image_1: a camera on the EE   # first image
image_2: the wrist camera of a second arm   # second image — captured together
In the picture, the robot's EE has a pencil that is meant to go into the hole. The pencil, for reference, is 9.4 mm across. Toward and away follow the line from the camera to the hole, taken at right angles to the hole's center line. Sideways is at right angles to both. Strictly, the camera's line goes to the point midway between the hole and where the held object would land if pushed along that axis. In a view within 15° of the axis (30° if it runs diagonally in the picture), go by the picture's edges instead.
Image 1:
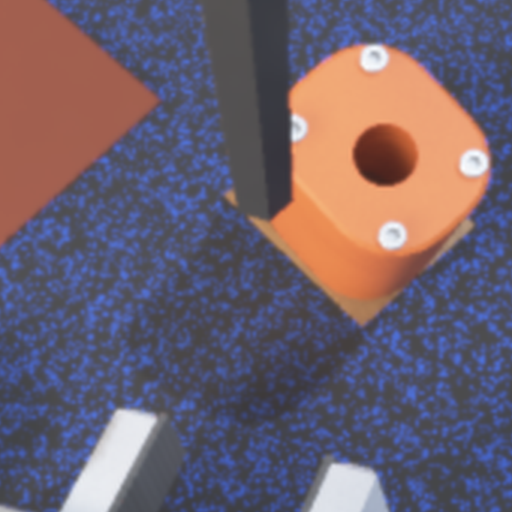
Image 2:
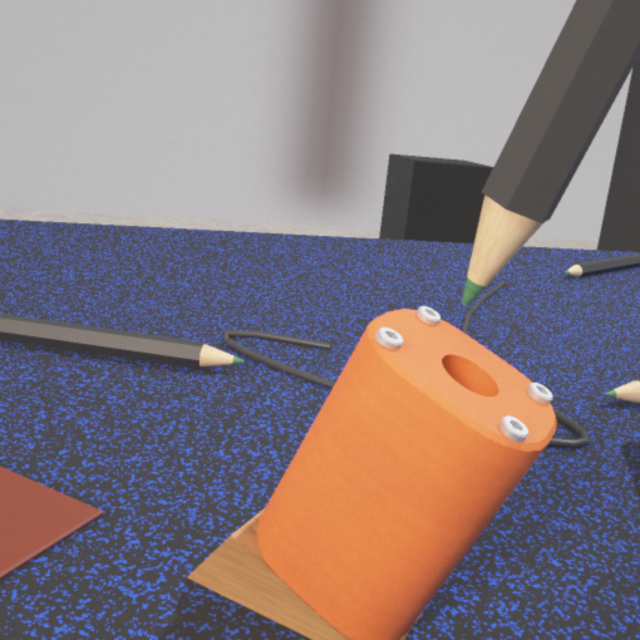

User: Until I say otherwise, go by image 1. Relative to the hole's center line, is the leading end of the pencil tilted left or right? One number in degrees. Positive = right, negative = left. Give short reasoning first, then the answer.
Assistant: Leading end at (265, 215)
50 mm back along its center line: (254, 114)
If it were straight, that would be at (279, 130)
The difference has a component of 25.3 px left
At about 8.37 px/mm, that's 25.3 / 8.37 = 3.0 mm
Its rear end leans asin(3.0 / 50) = 3° that way, so its leading end points right
Answer: 3
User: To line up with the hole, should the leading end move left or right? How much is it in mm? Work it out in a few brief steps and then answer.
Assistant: Leading end at (265, 215), hole at (385, 155)
Gap along the axis ≈ 18.7 mm
Pushed straight in, it lands at (261, 238)
Its miss has a component of 125.2 px left
Scale that way ≈ 6.12 px/mm
Offset = 125.2 / 6.12 = 20.5 mm
Answer: right, 20.5 mm
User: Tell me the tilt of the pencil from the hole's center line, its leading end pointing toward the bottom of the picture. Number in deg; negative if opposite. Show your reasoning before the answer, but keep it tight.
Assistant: Leading end at (265, 215)
50 mm back along its center line: (254, 114)
If it were straight, that would be at (279, 130)
The difference has a component of 15.6 px toward the top of the picture
At about 8.09 px/mm, that's 15.6 / 8.09 = 1.9 mm
Its rear end leans asin(1.9 / 50) = 2° that way, so its leading end points toward the bottom of the picture
Answer: 2
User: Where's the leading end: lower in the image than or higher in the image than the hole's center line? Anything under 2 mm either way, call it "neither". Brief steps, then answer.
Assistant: Leading end at (265, 215), hole at (385, 155)
Gap along the axis ≈ 18.7 mm
Pushed straight in, it lands at (261, 238)
Its miss has a component of 83.9 px toward the bottom of the picture
Scale that way ≈ 5.97 px/mm
Offset = 83.9 / 5.97 = 14.1 mm
Answer: lower
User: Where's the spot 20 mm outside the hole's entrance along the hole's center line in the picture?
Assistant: (399, 123)
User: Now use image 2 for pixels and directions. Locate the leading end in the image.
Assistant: (465, 303)
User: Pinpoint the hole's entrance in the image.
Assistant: (470, 375)
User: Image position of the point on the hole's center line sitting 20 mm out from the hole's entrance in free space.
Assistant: (533, 278)
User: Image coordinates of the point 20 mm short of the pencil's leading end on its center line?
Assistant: (537, 164)
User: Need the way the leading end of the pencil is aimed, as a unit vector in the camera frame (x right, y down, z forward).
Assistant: [-0.36, 0.85, 0.38]
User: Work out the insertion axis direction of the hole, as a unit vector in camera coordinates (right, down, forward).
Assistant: [-0.43, 0.82, 0.39]
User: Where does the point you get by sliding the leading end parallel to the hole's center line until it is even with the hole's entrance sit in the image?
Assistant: (398, 410)
